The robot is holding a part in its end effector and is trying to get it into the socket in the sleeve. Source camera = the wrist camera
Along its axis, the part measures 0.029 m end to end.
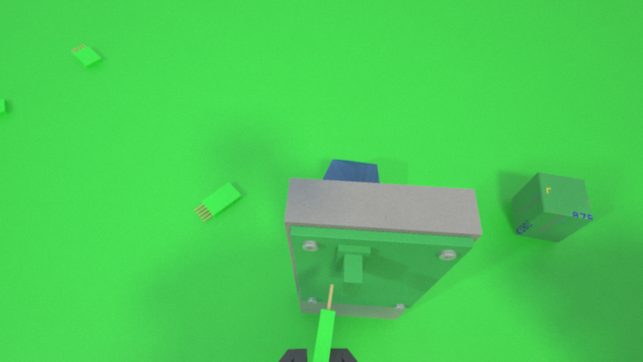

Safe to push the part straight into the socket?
Not yet. Tilt the part's tail end 5° to the right and 5° further from the camera, pivoting on its tip. Move the part 5 mm to the right and 4 mm further from the camera. Then guide it straight in.

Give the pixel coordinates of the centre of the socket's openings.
(350, 289)

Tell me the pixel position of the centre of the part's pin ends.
(331, 291)

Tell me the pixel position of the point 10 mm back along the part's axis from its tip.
(325, 329)

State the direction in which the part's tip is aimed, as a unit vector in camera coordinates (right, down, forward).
[0.16, -0.79, 0.59]

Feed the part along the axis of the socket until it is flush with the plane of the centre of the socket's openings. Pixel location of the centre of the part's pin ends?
(331, 284)

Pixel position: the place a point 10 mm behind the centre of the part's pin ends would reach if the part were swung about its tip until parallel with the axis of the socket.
(329, 330)
